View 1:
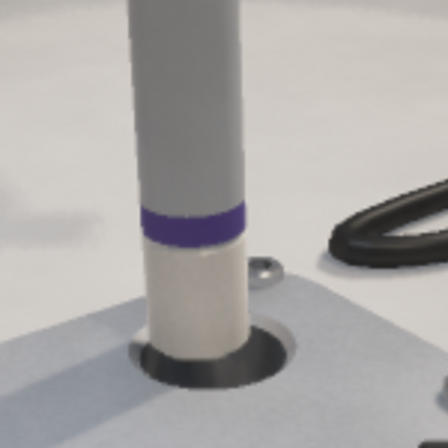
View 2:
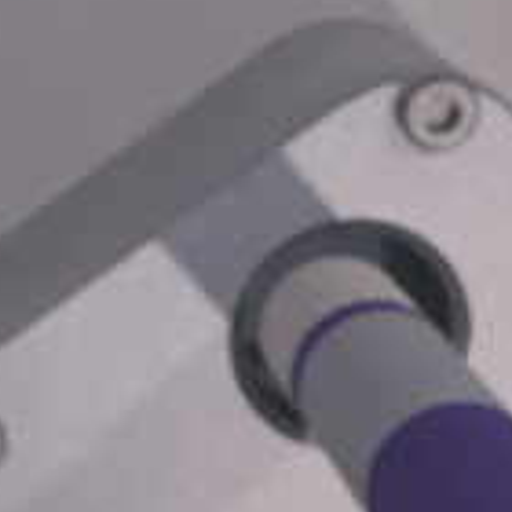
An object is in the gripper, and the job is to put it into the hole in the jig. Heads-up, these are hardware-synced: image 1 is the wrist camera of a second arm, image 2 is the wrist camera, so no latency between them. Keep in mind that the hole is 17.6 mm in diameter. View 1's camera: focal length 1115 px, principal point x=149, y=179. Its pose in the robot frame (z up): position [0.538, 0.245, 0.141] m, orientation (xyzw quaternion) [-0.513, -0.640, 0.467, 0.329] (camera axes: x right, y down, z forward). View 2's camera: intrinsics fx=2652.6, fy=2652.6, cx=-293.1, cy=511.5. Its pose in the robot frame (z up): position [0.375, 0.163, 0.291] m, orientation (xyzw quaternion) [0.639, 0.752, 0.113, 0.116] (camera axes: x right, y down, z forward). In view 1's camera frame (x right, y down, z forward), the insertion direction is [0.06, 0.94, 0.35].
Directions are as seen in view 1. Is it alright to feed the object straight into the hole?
Yes. It's lined up and straight, so guide it straight in.
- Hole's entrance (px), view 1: x=212, y=346
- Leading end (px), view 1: x=198, y=340
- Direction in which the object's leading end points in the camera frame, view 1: [0.06, 0.93, 0.35]
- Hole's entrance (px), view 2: x=349, y=336
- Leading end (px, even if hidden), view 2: x=331, y=325
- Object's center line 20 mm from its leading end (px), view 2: x=382, y=392
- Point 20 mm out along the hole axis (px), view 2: x=402, y=403
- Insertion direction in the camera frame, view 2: [0.03, -0.32, 0.95]
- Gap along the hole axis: 0.2 mm
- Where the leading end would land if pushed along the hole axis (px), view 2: x=330, y=324
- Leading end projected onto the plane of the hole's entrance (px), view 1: x=198, y=342

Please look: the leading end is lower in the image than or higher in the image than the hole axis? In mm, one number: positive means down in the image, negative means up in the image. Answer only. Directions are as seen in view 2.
-1.0

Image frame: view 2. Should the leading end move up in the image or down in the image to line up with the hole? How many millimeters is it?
1.0 mm down
